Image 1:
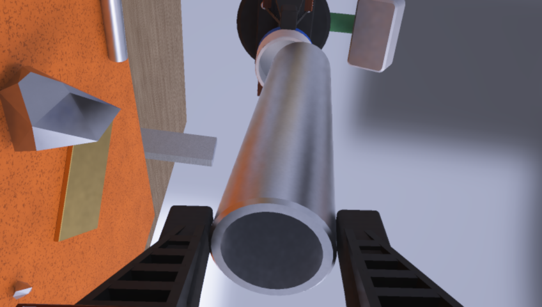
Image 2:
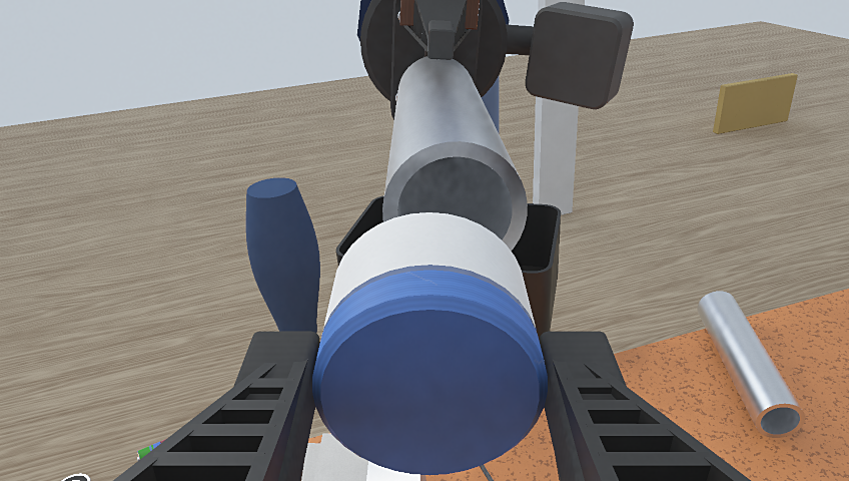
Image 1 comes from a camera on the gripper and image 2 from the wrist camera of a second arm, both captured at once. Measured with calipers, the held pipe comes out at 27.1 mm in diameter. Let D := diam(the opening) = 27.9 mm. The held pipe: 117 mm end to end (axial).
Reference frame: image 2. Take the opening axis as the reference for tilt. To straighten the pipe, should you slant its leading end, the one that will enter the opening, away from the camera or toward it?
away

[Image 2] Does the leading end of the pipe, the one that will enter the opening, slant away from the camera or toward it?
toward
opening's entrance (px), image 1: (286, 68)
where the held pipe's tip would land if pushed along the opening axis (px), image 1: (298, 59)
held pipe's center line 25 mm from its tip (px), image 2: (448, 172)
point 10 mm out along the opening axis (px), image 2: (428, 265)
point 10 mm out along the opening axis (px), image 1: (286, 74)

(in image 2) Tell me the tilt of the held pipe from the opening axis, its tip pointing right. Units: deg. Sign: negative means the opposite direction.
1
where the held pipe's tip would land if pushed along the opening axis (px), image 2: (460, 266)

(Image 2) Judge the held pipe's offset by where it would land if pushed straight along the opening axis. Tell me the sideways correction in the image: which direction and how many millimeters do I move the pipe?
Left, 5.3 mm

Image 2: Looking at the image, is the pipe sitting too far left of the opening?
No
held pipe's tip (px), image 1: (300, 71)
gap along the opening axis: 19.4 mm
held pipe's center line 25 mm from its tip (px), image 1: (297, 91)

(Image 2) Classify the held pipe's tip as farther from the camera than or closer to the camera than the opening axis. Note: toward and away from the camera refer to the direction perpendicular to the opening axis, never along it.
closer
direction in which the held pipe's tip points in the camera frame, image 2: [0.01, 0.40, -0.92]
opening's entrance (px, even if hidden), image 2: (428, 296)
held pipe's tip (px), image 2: (455, 212)

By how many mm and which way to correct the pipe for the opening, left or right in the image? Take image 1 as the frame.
6.7 mm left

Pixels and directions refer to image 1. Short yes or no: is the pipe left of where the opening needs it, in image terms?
No
